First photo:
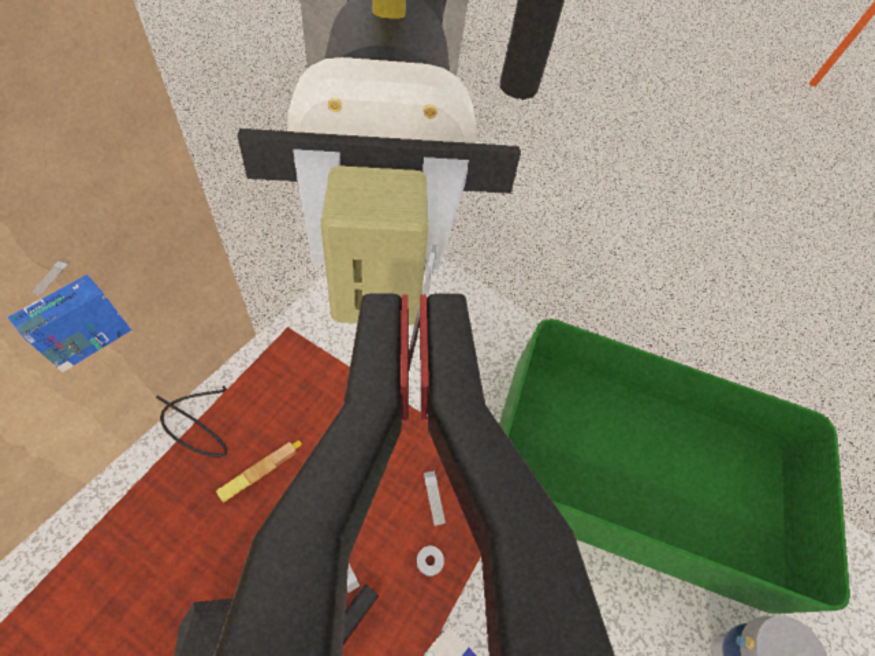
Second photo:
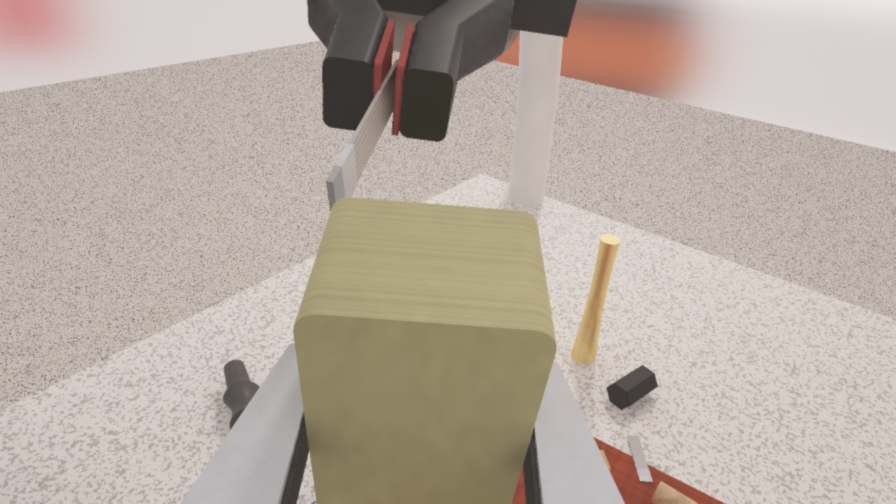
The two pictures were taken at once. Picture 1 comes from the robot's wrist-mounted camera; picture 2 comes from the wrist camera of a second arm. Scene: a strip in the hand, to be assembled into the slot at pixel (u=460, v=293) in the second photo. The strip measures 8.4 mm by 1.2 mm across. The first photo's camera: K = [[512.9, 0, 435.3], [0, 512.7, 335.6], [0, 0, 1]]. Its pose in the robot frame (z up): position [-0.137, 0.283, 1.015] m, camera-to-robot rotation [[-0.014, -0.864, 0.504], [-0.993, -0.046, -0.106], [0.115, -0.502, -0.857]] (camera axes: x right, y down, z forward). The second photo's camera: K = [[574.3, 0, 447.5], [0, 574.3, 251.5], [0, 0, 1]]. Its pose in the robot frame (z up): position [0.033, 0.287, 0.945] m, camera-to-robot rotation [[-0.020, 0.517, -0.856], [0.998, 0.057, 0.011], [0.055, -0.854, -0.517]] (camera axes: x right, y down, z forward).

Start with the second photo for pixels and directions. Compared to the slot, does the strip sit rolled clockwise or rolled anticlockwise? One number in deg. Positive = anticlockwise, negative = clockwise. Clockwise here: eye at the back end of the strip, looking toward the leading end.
-1
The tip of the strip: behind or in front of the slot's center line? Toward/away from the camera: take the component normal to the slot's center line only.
in front
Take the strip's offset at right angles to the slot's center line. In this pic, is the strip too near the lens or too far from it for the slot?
Too near
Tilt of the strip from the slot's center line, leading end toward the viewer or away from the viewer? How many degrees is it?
8° away
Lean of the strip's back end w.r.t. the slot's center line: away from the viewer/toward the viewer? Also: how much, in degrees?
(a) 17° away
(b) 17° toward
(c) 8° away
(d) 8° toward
d
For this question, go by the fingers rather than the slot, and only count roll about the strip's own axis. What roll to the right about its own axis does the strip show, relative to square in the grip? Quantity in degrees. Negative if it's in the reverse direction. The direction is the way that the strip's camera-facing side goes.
-5
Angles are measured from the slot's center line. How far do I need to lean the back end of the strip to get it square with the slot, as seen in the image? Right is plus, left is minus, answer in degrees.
-9°
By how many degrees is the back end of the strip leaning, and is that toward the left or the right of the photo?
9°, toward the right.
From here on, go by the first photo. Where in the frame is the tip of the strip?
[433, 257]
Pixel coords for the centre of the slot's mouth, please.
[357, 272]
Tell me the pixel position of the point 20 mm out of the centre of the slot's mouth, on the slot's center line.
[352, 323]
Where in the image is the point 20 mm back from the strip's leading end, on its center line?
[422, 303]
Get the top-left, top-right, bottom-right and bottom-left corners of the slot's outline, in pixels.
[352, 259], [361, 260], [362, 283], [353, 283]
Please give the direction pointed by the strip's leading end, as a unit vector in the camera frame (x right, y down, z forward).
[0.13, -0.68, 0.72]
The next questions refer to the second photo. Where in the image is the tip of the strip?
[332, 202]
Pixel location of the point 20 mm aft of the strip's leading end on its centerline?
[370, 131]
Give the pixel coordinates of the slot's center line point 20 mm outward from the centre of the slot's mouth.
[461, 222]
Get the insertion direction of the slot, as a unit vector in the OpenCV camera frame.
[-0.03, 0.63, -0.77]
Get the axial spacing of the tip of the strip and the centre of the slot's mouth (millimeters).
5.5
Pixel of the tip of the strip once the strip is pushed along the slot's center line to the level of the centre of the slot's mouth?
[325, 223]
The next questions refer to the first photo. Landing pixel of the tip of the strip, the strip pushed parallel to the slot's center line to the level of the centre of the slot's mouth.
[432, 243]
